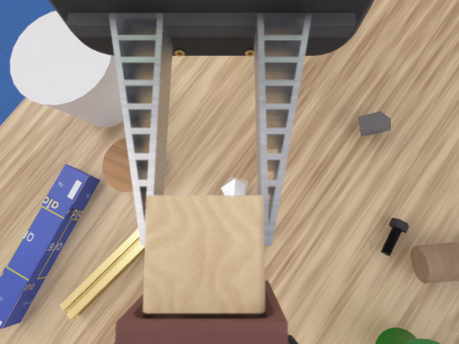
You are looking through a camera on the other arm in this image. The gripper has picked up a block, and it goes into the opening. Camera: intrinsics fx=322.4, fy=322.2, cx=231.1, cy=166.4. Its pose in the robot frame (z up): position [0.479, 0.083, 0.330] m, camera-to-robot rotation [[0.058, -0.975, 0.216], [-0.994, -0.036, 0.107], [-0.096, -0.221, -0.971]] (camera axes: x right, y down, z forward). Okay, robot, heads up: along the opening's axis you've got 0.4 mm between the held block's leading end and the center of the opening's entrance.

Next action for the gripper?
It's lined up and straight, so push it straight in.

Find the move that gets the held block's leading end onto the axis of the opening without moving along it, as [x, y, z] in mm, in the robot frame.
[0.0, 0.0, 0.0]

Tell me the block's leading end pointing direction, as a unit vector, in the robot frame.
[-0.99, -0.05, -0.11]

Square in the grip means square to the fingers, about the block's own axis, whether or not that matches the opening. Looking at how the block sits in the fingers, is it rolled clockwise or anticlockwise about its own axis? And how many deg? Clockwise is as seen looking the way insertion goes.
0 deg

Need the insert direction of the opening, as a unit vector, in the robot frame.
[-0.99, -0.05, -0.11]

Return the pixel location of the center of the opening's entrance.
(208, 297)

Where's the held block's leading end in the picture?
(208, 295)

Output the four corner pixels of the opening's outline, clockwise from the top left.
(164, 283), (258, 283), (268, 316), (137, 316)

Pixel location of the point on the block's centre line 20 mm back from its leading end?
(208, 236)

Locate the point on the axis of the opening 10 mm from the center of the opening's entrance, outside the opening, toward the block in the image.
(208, 266)

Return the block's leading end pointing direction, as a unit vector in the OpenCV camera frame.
[0.00, 0.99, -0.11]

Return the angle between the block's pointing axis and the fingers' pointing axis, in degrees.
9

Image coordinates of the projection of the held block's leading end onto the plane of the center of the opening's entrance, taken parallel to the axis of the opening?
(208, 297)

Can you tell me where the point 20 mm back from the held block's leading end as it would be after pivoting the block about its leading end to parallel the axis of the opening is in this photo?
(208, 236)

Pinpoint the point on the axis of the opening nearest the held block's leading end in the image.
(208, 295)
